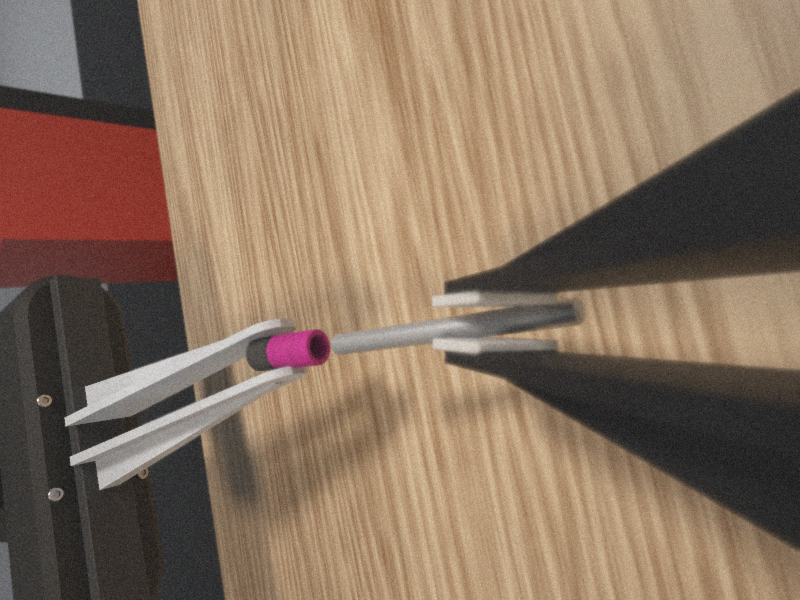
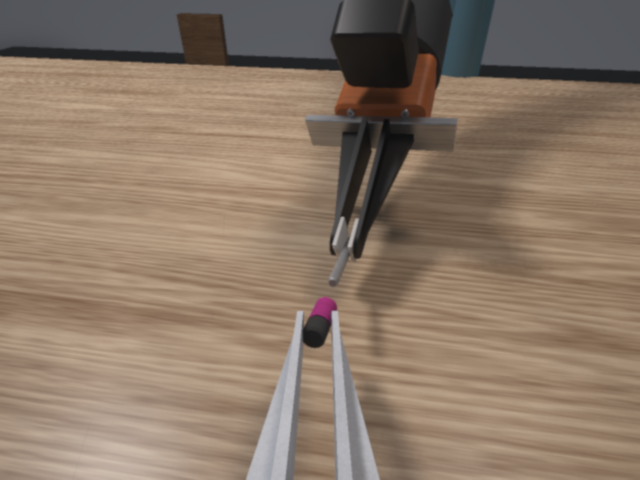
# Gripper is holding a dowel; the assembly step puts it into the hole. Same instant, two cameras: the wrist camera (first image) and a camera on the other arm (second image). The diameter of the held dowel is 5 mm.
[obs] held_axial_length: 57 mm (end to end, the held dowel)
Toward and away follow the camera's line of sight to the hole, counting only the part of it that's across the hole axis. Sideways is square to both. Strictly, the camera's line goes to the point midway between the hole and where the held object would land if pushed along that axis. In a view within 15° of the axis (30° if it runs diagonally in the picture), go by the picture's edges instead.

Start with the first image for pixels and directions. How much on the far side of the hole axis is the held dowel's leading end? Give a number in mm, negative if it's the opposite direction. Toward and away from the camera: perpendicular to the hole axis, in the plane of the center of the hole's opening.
-5.7

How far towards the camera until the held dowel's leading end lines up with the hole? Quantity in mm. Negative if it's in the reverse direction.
-5.7

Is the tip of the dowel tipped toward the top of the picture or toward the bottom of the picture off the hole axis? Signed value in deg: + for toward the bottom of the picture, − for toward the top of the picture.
1

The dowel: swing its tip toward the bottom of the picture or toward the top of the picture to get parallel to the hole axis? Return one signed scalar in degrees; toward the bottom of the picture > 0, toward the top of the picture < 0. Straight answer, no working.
-1
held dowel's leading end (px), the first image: (336, 344)
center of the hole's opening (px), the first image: (318, 347)
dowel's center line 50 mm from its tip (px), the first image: (540, 316)
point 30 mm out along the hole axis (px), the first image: (415, 334)
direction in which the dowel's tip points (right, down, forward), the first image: [-0.82, 0.15, 0.55]
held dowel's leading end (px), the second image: (332, 283)
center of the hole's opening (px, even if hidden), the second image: (326, 306)
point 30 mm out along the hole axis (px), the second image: (339, 276)
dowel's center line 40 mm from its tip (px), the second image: (347, 249)
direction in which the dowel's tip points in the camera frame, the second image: [-0.22, 0.35, -0.91]
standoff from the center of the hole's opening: 11.0 mm
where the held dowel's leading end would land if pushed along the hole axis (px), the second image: (327, 294)
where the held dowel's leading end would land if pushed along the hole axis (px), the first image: (303, 348)
